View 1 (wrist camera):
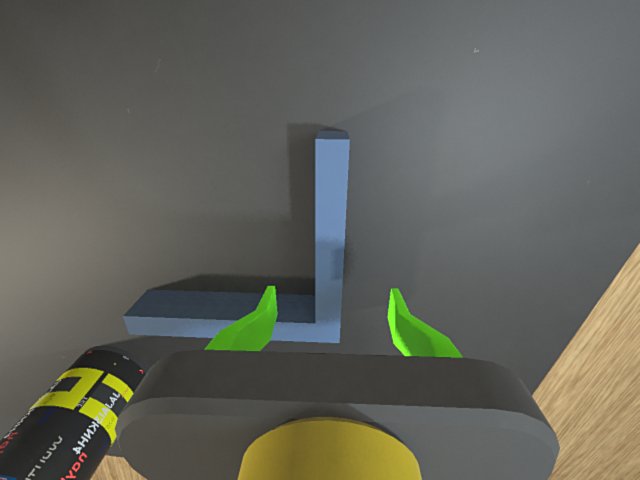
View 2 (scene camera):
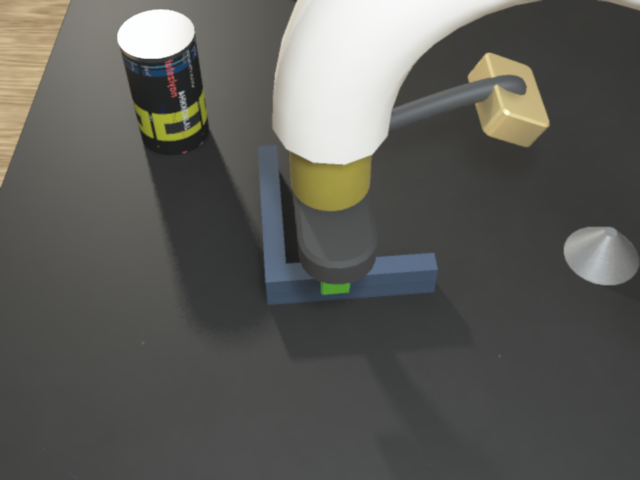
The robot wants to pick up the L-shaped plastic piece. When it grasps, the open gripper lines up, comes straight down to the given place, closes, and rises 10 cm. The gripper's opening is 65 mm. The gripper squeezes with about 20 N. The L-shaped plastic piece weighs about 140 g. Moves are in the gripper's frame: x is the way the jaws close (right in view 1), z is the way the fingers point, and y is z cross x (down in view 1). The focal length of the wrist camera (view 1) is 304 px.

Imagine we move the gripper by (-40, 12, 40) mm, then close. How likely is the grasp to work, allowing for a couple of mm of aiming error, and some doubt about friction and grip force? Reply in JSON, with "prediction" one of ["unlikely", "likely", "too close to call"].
{"prediction": "unlikely"}

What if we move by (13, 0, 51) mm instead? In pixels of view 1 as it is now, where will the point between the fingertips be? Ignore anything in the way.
(350, 257)

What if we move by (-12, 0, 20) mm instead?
(314, 281)
